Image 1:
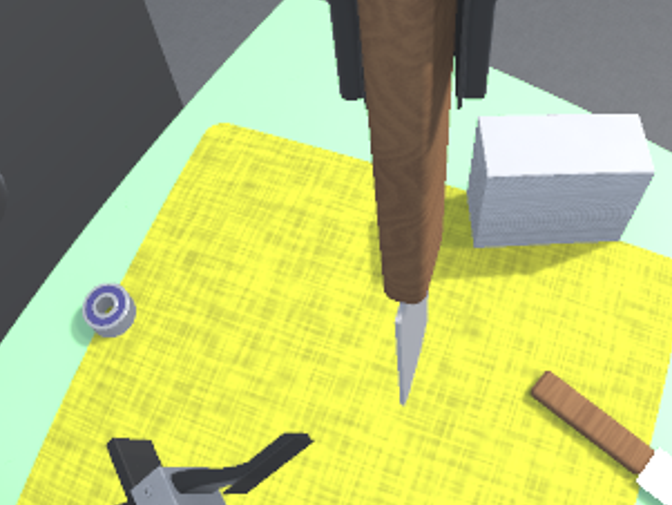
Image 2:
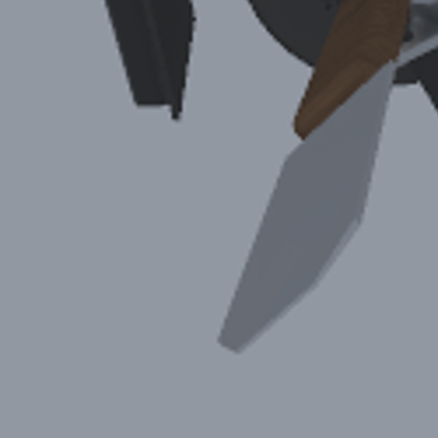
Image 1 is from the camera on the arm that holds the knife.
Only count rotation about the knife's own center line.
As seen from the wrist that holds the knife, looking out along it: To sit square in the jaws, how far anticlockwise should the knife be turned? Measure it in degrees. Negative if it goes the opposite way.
15
